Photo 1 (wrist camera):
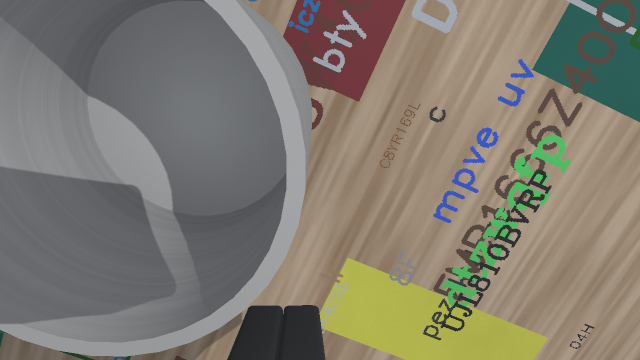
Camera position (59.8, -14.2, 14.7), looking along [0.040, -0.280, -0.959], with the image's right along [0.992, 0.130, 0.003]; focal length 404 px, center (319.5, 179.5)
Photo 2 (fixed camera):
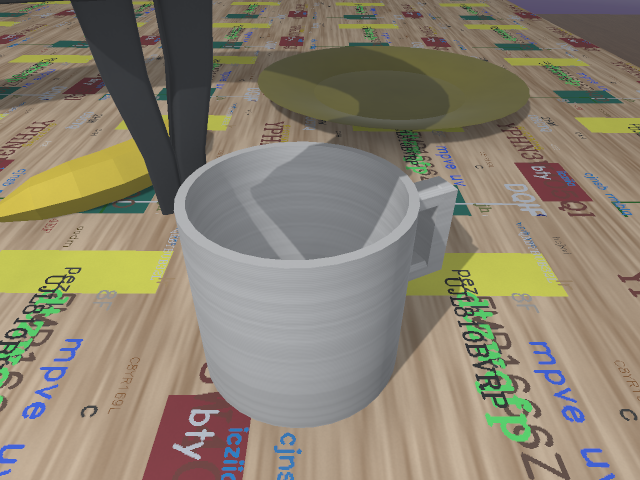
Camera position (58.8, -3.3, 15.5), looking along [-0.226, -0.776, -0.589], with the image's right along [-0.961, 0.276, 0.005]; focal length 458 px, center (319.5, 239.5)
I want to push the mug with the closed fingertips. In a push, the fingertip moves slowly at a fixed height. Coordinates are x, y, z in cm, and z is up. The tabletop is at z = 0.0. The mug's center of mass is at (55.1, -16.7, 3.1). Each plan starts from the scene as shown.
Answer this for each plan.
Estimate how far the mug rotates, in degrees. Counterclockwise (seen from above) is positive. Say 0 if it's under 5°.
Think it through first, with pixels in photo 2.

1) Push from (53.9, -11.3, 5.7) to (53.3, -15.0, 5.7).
Center of mass: (313, 284)
Path: (406, 330) to (376, 251)
Looking along the push, its line passes 2.1 cm right of the center of mass.
Pushing on the right turns it counterclockwise.
Answer: 10

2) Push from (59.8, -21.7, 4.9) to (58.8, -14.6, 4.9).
Center of mass: (313, 284)
Path: (182, 200) to (221, 303)
Looking along the push, its line passes 3.9 cm right of the center of mass.
Pushing on the right turns it counterclockwise.
Answer: 47

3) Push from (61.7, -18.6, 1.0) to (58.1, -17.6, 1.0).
Center of mass: (313, 284)
Path: (155, 320) to (242, 319)
Looking along the push, its line passes 0.1 cm left of the center of mass.
That leaves almost no lever to turn it.
Answer: 0
